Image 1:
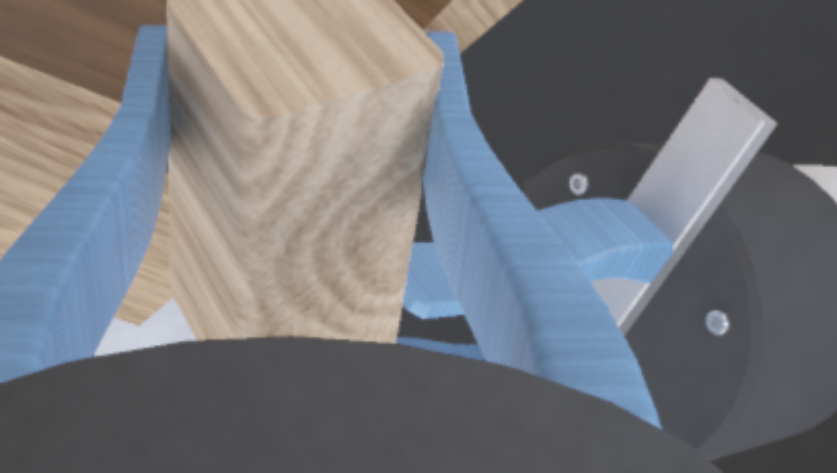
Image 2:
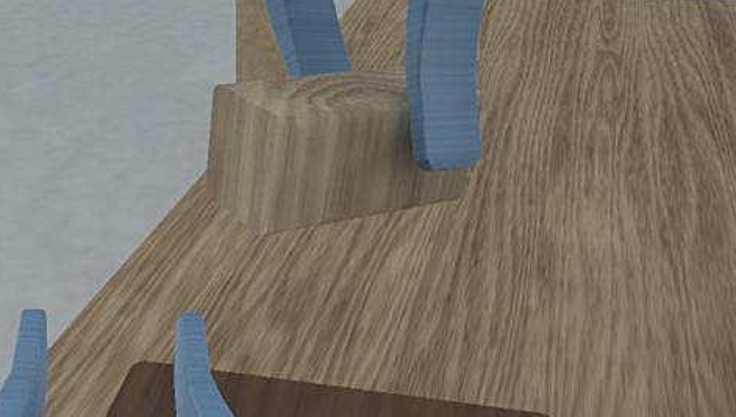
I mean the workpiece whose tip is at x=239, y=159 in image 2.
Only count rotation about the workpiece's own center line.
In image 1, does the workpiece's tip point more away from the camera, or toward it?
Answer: Away
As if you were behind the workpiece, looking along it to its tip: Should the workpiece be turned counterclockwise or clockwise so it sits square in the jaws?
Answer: Clockwise
